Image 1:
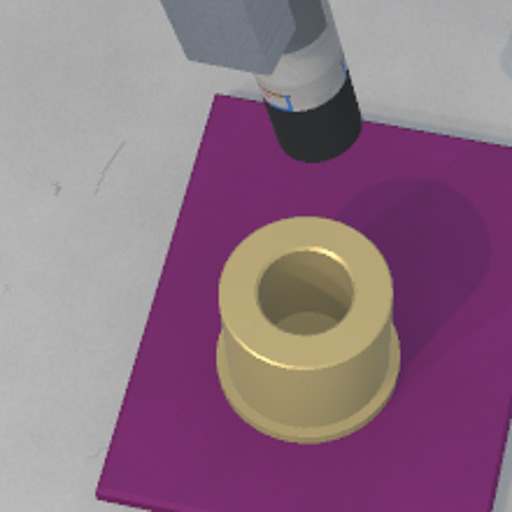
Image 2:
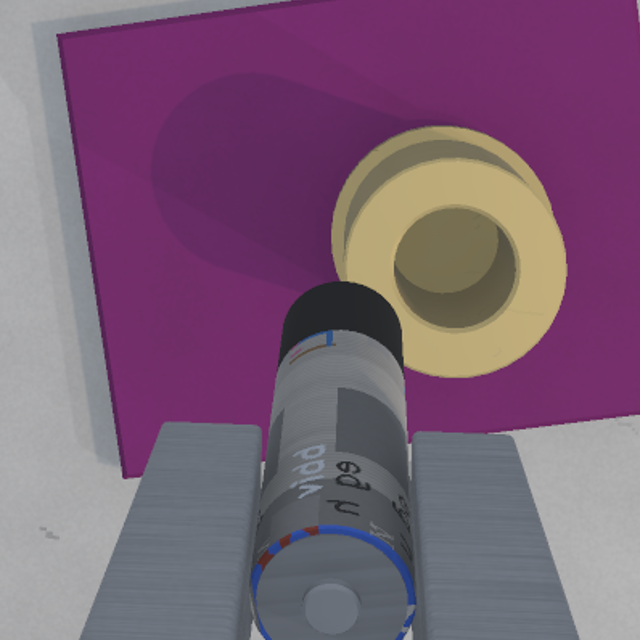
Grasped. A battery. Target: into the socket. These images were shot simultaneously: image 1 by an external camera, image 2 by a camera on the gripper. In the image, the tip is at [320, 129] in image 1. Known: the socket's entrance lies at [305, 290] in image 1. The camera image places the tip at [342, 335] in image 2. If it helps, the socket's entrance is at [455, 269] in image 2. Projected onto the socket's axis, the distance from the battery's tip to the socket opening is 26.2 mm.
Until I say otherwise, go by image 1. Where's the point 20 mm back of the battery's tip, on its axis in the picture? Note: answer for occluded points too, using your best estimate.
[293, 45]
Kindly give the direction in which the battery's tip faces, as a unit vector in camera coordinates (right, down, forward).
[0.22, 0.45, 0.87]
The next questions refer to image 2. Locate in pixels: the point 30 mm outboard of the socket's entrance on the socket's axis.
[474, 320]
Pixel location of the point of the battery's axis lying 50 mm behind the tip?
[331, 601]
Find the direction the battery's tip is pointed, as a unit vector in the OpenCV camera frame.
[0.06, -0.26, 0.96]
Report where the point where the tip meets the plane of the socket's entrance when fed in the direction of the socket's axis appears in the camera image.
[342, 288]
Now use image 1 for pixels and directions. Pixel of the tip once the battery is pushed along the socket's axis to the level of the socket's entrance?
[321, 214]
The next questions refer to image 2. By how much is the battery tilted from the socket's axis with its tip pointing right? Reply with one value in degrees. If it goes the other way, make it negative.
1
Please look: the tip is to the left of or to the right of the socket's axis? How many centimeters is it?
Left, 1.54 cm
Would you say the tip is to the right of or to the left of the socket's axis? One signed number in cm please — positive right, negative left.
-1.54
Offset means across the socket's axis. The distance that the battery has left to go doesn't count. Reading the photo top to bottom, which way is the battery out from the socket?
Toward the bottom
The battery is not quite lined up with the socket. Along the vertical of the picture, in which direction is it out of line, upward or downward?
Downward
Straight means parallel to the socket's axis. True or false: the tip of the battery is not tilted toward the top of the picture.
False
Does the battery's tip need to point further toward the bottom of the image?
Yes
